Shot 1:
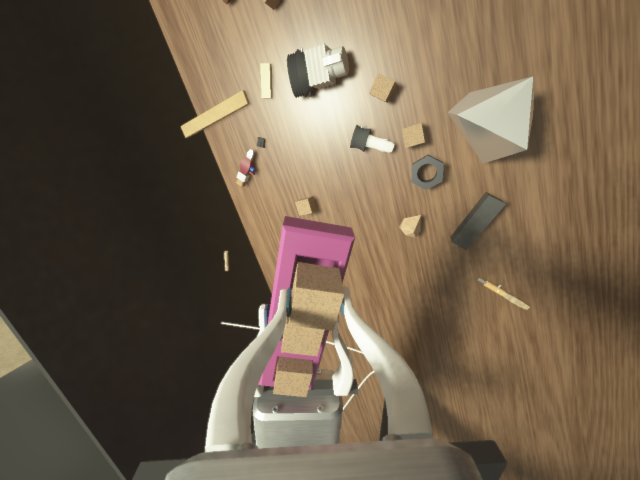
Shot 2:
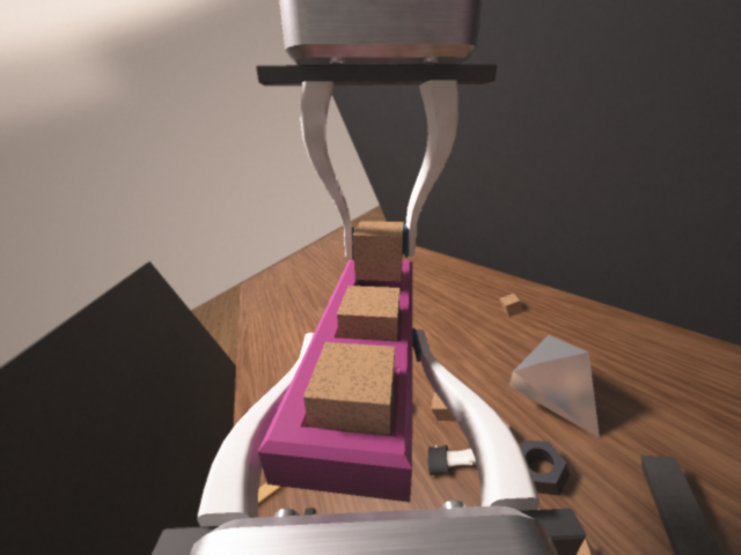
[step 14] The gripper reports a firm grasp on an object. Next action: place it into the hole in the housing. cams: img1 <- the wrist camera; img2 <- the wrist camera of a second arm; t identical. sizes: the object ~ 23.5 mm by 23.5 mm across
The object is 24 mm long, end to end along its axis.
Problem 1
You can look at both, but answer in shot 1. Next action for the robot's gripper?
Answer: It's lined up and straight, so guide it straight in.
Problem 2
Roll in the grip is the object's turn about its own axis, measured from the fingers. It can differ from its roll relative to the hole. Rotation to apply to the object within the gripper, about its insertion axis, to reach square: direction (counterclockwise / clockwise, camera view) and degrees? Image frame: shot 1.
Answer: counterclockwise, 13°
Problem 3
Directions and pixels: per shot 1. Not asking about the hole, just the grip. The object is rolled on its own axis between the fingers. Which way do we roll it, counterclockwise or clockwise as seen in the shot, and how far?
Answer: Counterclockwise, 13°
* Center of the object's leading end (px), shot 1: (314, 282)
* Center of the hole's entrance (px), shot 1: (314, 277)
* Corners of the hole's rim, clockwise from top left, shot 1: (297, 256), (339, 262), (330, 296), (290, 291)
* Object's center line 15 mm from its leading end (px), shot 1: (315, 298)
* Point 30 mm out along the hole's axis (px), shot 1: (315, 311)
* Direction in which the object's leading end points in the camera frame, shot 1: [-0.04, -0.42, 0.90]
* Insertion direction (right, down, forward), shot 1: [-0.04, -0.42, 0.91]
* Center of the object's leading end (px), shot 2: (380, 270)
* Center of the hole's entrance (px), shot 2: (380, 278)
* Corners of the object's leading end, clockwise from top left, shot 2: (361, 261), (402, 262), (400, 281), (355, 279)
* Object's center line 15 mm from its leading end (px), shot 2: (379, 244)
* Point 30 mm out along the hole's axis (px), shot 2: (379, 225)
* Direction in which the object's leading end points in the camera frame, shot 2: [0.02, 0.89, 0.45]
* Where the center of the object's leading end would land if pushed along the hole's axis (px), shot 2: (380, 278)
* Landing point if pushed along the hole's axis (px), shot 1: (314, 277)
